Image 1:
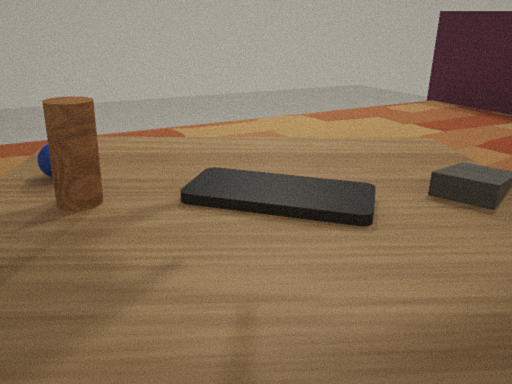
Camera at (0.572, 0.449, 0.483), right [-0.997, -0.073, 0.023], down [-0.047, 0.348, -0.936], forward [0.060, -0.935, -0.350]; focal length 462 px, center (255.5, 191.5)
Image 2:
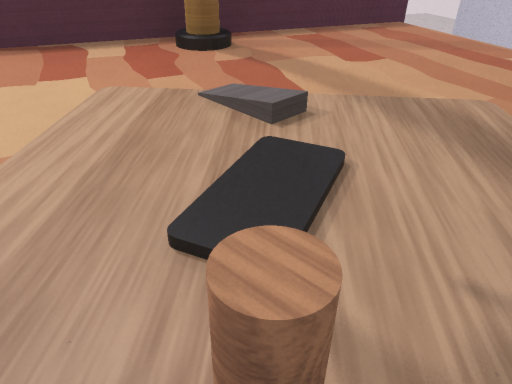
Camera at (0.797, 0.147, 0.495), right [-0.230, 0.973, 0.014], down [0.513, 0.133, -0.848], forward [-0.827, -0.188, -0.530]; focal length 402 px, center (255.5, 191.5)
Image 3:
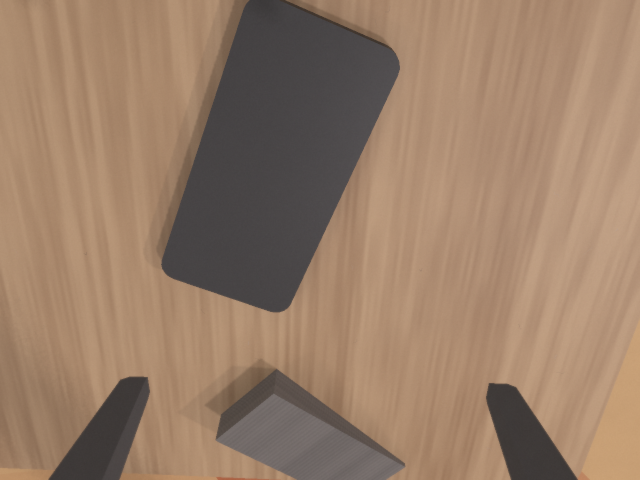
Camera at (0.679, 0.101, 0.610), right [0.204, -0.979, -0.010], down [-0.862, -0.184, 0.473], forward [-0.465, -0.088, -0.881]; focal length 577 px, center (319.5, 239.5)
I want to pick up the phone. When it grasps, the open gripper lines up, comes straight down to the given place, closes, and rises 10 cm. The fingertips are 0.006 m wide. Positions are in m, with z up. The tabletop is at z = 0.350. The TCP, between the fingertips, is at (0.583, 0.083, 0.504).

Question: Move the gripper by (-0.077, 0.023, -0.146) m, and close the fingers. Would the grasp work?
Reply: No.

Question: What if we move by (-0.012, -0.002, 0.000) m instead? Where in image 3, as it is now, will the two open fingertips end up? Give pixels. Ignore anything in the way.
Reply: (151, 421) and (476, 427)

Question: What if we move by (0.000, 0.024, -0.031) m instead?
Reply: (92, 295) and (379, 301)

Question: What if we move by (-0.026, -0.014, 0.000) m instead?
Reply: (196, 466) and (505, 472)

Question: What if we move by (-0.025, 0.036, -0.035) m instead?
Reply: (58, 348) and (322, 353)
